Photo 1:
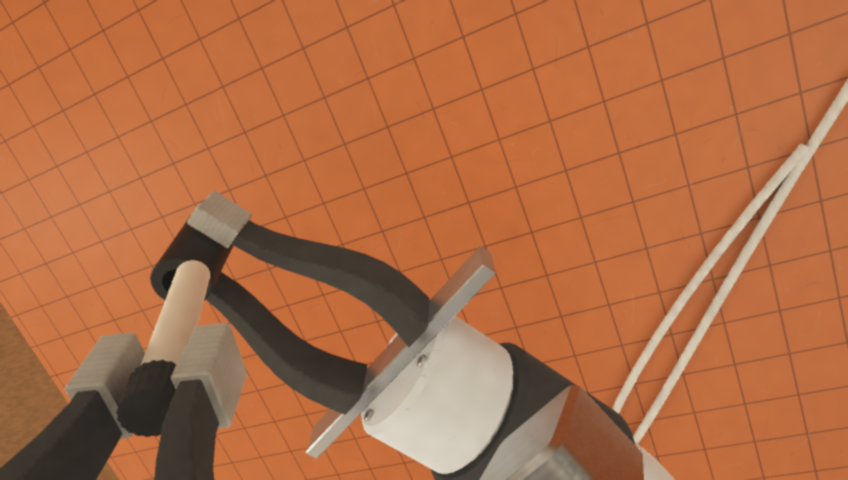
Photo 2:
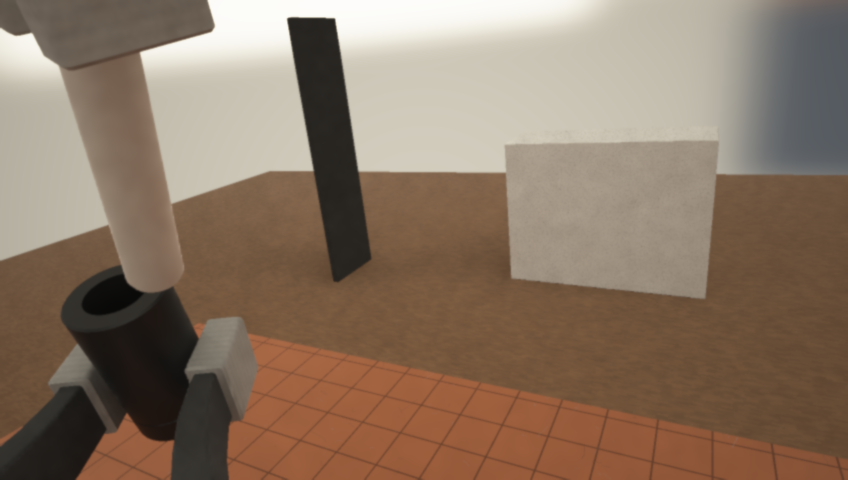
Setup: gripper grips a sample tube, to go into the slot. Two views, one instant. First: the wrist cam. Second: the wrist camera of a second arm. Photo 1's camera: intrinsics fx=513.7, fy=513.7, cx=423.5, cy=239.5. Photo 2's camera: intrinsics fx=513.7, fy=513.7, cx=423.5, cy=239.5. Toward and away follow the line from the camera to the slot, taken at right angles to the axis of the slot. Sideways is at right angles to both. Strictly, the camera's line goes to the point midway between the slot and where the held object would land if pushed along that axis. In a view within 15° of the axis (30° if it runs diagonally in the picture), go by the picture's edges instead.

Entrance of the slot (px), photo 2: (115, 293)
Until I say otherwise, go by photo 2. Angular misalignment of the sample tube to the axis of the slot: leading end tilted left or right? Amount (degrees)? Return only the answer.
Left, 7.5 deg
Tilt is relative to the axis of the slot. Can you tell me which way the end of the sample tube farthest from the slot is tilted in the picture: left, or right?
Right
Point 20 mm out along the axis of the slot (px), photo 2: (62, 204)
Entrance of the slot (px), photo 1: (180, 284)
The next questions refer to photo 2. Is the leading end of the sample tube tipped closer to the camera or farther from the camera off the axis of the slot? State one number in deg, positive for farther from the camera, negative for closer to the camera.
11.2
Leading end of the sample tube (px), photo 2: (156, 274)
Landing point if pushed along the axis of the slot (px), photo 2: (165, 293)
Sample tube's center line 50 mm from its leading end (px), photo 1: (162, 373)
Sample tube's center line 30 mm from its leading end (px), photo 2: (118, 127)
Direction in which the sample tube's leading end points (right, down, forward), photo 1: [-0.26, -0.38, 0.89]
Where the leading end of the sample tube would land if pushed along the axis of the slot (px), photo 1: (198, 264)
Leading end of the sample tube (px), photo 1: (193, 273)
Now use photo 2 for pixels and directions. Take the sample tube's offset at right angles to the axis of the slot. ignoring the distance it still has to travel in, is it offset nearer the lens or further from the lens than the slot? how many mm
nearer the lens, 6.8 mm
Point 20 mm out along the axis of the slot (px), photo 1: (156, 324)
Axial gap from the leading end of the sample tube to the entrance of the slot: 4.6 mm
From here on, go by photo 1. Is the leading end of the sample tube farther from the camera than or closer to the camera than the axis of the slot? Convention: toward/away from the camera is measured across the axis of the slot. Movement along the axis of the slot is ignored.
Closer
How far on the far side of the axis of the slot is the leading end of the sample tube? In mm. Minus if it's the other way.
-9.8
